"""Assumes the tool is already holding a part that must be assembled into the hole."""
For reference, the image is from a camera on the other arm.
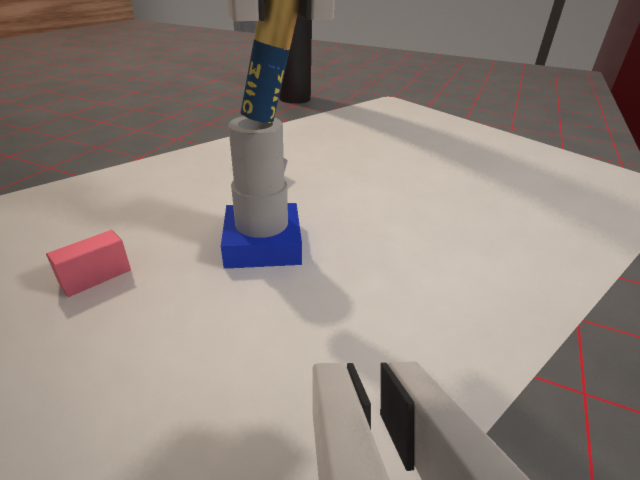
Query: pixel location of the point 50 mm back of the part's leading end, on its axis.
(277, 16)
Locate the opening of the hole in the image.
(255, 123)
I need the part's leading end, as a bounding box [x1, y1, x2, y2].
[240, 111, 273, 123]
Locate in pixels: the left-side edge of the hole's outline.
(237, 124)
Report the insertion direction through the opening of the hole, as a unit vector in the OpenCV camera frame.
[-0.03, 0.82, 0.57]
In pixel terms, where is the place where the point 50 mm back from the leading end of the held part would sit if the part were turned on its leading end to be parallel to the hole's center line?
(250, 13)
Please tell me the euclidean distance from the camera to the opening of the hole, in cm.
26.1 cm
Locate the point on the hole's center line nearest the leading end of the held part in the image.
(254, 105)
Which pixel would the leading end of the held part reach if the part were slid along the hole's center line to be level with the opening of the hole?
(258, 136)
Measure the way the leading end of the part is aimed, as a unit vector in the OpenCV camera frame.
[-0.27, 0.85, 0.46]
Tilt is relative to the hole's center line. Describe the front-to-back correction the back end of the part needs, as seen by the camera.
Leaning toward the camera
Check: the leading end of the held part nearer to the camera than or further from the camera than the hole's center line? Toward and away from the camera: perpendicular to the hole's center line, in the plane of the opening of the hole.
Nearer
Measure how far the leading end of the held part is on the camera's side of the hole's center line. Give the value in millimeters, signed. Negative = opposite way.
21.0
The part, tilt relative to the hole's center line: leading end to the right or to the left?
Left
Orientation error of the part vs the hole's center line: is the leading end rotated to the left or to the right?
Left
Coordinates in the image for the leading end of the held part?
(257, 117)
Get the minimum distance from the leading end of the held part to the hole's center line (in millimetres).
21.0 mm
